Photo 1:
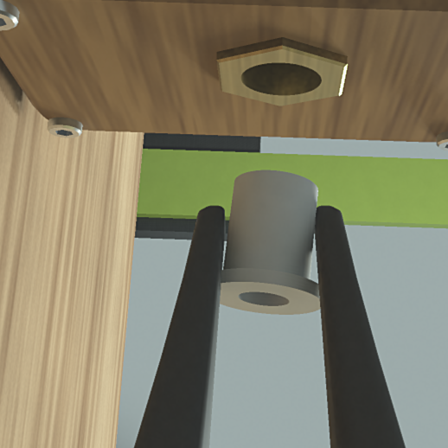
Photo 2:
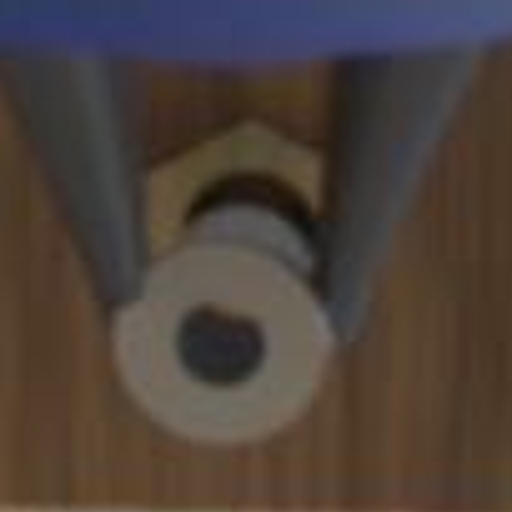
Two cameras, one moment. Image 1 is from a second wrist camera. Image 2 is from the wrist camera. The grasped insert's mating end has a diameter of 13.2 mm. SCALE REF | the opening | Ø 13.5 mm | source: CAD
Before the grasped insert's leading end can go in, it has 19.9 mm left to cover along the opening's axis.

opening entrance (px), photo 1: (281, 79)
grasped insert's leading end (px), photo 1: (276, 186)
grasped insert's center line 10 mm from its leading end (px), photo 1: (269, 247)
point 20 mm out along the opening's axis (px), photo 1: (277, 194)
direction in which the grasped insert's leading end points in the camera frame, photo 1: [0.10, -0.92, 0.37]
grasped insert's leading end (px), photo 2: (241, 276)
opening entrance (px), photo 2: (249, 233)
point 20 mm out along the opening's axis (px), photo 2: (243, 316)
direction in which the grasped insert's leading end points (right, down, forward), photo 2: [0.10, -0.33, 0.94]
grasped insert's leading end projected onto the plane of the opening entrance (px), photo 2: (248, 196)
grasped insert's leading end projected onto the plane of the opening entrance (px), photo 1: (280, 70)

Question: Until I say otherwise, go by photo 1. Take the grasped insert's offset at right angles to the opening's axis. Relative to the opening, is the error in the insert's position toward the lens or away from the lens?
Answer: Toward the lens

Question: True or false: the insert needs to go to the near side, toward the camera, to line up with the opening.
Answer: False

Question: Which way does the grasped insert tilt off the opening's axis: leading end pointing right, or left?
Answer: right

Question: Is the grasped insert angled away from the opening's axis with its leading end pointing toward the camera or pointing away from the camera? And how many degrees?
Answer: 5° away
